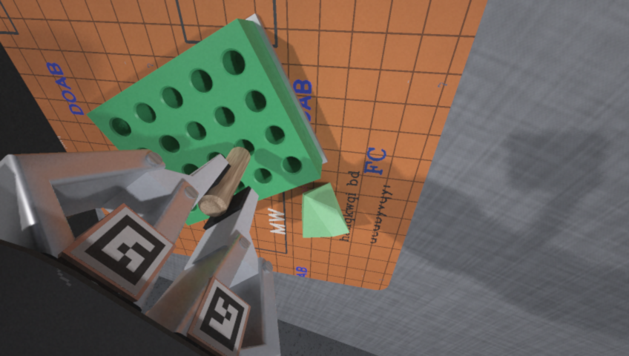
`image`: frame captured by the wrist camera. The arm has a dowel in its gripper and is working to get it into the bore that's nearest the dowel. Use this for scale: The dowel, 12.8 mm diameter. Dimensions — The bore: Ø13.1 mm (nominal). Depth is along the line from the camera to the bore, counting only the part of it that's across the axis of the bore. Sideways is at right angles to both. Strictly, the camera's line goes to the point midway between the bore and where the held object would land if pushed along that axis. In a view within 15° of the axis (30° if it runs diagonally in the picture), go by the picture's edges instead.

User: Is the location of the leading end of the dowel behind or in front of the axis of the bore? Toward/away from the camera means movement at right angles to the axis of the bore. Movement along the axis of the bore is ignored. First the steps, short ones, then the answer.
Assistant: Tip at (240, 154), bore at (244, 149)
Gap along the axis ≈ 11.2 mm
Pushed straight in, it lands at (246, 147)
Its miss has a component of 2.4 px toward the viewer
Scale that way ≈ 1.27 px/mm
Offset = 2.4 / 1.27 = 1.9 mm
Answer: In front
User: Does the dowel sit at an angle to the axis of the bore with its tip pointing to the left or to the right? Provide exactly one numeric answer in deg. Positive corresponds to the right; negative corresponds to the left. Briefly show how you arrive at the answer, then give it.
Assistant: Tip at (240, 154)
50 mm back along its center line: (212, 205)
If it were straight, that would be at (202, 203)
The difference has a component of 9.6 px to the right
At about 2.3 px/mm, that's 9.6 / 2.3 = 4.2 mm
Its back end leans asin(4.2 / 50) = 5° that way, so its tip points to the left
Answer: -5
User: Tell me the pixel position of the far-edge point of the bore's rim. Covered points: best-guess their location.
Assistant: (239, 155)
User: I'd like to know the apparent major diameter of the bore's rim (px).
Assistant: 20 px
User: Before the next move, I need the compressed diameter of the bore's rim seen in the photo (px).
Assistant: 16 px
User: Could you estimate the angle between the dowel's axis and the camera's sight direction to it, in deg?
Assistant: 32 degrees
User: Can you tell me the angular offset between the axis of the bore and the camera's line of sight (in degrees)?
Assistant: 32 degrees
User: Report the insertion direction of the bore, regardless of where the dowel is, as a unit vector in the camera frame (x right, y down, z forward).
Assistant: [0.09, -0.50, 0.86]
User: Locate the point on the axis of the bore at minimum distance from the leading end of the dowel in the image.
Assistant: (238, 156)
